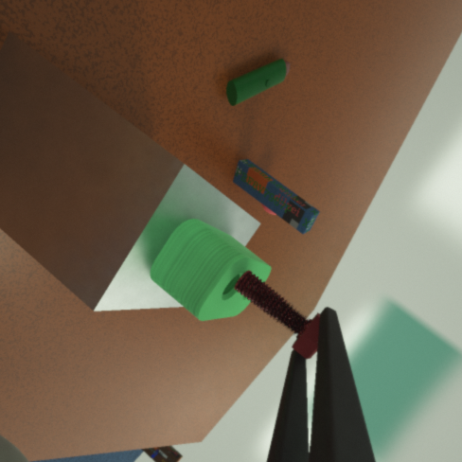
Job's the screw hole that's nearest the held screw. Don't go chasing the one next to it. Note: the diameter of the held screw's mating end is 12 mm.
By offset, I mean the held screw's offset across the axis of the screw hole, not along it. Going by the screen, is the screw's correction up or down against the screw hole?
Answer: The correction is down on the screen.
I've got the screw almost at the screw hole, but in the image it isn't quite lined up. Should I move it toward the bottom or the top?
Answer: bottom
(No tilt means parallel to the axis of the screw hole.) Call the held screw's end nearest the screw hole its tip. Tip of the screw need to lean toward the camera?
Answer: No
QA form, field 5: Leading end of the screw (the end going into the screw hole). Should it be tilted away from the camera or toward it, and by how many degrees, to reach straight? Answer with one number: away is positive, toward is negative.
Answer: 6°
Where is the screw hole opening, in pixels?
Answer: [233, 286]
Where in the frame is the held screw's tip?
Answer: [241, 279]
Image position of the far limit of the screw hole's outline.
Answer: [237, 289]
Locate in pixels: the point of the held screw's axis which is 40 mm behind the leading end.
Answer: [309, 332]
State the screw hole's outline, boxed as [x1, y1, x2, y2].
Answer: [224, 275, 242, 297]
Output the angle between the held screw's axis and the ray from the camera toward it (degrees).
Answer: 77 deg
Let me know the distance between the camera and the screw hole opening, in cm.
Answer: 14.9 cm
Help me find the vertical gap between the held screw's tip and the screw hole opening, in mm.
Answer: 2 mm
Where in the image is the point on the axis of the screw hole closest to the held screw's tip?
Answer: [237, 289]
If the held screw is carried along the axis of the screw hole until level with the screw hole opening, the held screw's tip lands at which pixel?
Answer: [238, 276]
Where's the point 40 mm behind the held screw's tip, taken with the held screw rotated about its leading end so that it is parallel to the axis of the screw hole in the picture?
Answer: [308, 332]
